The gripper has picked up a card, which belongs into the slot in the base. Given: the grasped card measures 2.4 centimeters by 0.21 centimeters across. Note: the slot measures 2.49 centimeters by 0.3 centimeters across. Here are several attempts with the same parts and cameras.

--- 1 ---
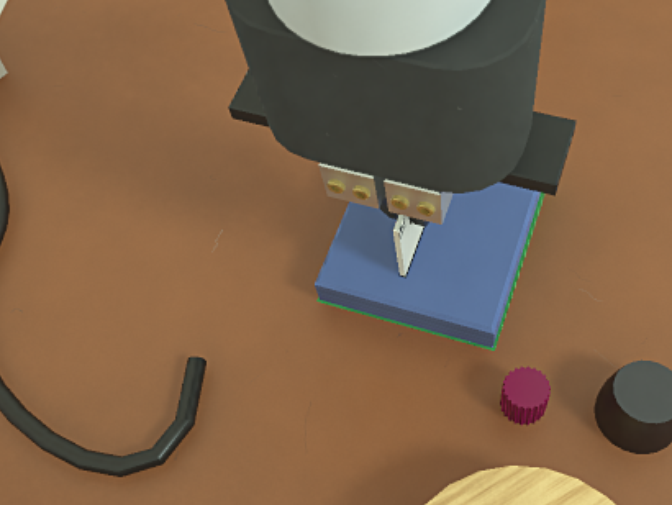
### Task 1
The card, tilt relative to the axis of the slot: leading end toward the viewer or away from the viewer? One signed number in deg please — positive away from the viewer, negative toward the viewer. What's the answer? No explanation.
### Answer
0
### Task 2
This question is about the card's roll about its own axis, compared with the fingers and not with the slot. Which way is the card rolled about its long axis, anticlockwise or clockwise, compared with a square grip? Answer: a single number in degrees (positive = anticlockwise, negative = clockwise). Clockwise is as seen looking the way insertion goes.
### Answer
0
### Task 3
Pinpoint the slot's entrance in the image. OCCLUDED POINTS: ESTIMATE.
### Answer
(412, 248)
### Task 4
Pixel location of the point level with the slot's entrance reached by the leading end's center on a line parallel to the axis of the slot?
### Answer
(412, 248)

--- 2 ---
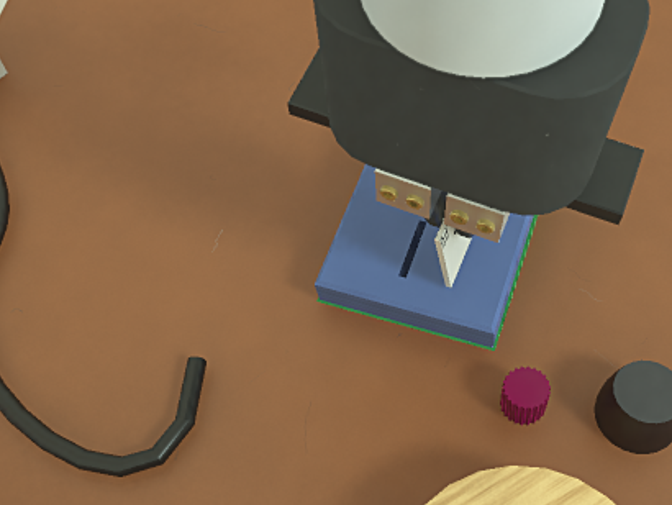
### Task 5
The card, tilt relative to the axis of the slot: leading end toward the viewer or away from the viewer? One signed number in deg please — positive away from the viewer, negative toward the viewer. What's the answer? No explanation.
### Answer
-2
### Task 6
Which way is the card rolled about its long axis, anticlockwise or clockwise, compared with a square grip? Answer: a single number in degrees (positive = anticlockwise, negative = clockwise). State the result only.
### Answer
0
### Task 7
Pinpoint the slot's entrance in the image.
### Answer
(412, 248)
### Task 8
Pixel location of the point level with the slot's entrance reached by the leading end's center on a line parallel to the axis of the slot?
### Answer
(460, 262)

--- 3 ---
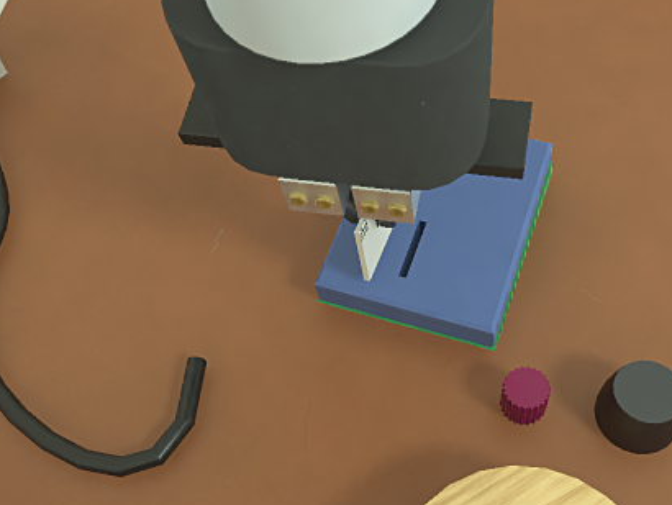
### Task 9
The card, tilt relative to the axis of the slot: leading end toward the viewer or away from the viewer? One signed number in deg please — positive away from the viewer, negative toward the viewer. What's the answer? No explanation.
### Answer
-2
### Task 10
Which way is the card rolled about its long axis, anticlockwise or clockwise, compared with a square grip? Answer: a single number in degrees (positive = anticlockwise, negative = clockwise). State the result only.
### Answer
-10
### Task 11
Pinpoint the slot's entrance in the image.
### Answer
(412, 248)
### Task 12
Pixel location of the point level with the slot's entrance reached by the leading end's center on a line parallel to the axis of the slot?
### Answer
(379, 258)

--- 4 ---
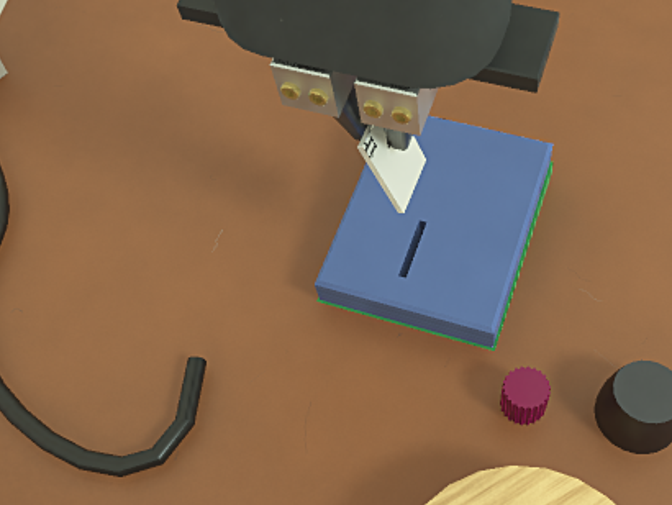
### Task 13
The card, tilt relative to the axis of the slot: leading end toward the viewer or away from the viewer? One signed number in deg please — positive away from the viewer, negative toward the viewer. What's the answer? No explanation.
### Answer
-13
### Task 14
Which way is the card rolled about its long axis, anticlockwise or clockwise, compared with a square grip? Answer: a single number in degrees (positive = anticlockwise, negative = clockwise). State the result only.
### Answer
-1
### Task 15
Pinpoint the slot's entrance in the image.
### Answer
(412, 248)
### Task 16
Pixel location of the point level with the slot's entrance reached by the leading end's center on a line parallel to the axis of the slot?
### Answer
(417, 233)

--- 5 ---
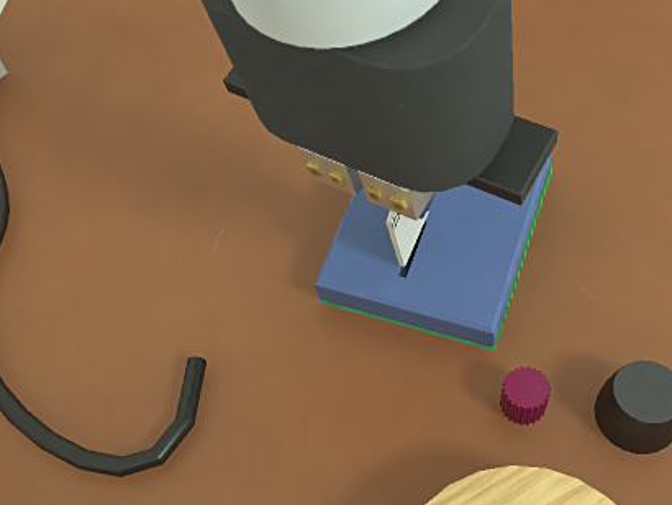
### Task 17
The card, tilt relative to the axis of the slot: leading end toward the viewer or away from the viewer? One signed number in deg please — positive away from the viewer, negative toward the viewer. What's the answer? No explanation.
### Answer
0
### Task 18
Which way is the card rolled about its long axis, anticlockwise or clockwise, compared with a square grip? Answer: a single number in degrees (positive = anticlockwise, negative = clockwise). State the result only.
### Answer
7
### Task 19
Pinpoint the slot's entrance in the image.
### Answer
(412, 248)
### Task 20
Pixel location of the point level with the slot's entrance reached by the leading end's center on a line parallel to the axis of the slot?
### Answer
(414, 243)

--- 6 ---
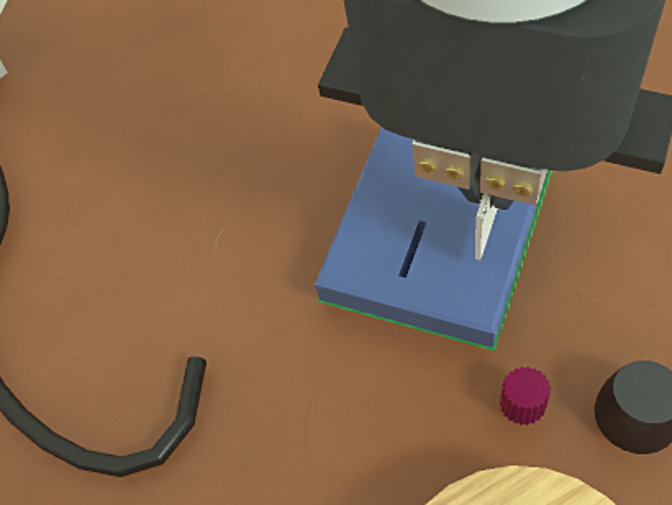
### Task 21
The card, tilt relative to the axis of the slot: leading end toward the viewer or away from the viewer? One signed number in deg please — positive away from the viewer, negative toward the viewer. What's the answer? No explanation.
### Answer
3
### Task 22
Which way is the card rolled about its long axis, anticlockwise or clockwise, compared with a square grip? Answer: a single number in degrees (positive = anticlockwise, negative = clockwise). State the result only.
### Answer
0
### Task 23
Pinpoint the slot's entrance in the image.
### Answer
(412, 248)
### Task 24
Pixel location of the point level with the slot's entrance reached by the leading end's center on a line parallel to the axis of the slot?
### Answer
(486, 241)
